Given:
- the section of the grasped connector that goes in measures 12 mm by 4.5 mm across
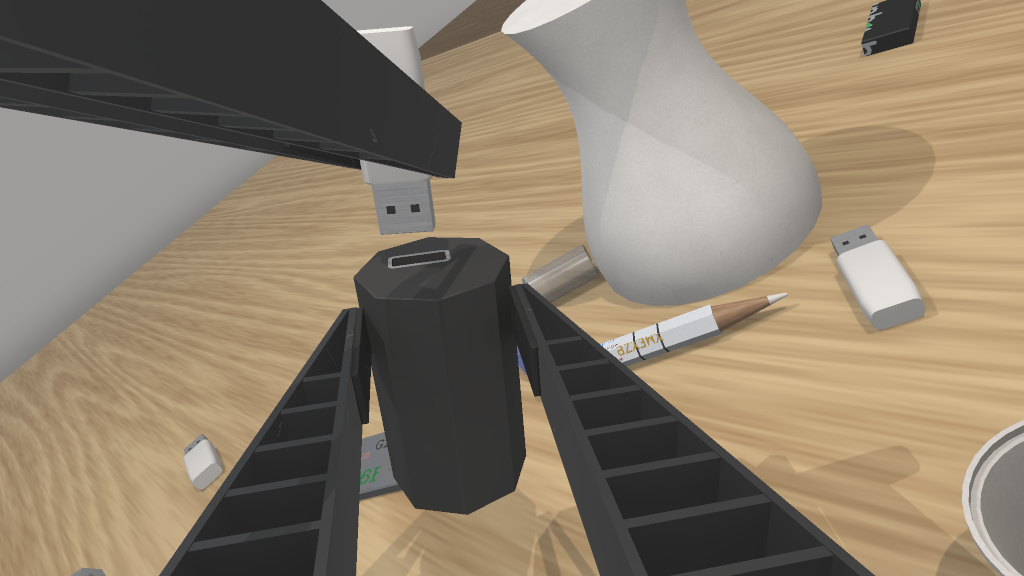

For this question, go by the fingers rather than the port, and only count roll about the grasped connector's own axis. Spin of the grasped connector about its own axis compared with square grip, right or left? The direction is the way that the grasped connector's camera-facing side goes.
right

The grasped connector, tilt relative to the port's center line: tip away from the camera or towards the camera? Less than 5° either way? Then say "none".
none

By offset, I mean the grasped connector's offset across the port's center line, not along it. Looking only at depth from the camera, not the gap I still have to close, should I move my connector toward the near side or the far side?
Toward the far side.

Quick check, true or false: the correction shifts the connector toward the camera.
False

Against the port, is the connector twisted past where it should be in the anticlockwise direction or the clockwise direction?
clockwise

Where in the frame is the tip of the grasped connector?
(408, 229)

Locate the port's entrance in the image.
(419, 259)

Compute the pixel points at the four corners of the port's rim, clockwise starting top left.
(392, 258), (444, 251), (446, 259), (392, 266)

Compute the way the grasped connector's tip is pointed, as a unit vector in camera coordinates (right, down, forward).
[0.08, 0.89, 0.45]

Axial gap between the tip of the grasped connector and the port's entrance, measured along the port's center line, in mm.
8 mm

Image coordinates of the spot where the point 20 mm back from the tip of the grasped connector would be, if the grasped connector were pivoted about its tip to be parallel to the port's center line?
(394, 141)

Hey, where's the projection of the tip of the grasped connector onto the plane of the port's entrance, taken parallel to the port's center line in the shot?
(413, 262)
